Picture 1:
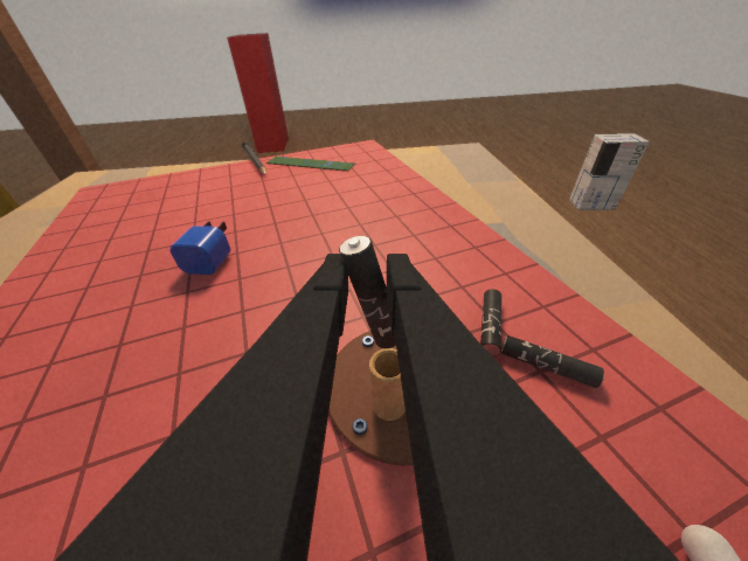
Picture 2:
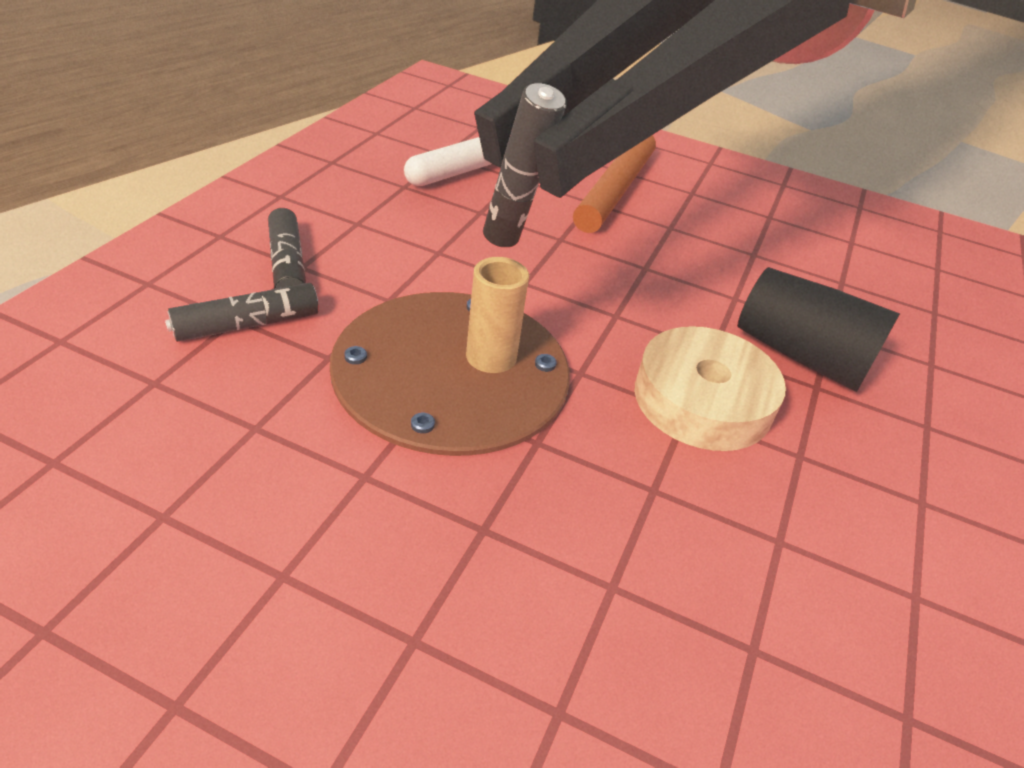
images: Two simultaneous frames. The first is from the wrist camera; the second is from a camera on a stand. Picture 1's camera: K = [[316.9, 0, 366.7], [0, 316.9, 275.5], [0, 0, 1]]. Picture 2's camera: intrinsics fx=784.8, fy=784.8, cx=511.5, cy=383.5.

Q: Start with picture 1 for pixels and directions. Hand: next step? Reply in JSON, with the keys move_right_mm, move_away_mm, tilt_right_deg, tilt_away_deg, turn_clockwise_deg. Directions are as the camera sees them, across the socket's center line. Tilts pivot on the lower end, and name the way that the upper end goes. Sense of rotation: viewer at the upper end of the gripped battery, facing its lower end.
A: {"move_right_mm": 0.2, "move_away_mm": -2.3, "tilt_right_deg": 13, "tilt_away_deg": -1, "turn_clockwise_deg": 0}
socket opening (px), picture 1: x=389, y=363
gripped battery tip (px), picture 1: x=388, y=338
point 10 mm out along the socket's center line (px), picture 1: x=388, y=348
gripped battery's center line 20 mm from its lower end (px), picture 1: x=375, y=301
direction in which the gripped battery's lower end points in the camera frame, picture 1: [0.27, 0.76, 0.59]
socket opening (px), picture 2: x=501, y=271
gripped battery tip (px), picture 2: x=500, y=235
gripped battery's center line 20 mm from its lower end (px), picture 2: x=519, y=177
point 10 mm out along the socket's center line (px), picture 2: x=505, y=241
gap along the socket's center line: 13 mm
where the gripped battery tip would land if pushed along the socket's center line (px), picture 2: x=496, y=274
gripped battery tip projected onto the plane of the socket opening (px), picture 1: x=388, y=358
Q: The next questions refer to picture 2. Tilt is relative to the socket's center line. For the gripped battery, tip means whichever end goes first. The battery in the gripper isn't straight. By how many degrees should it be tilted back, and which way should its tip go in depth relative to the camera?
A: 10.1°, tip toward the camera
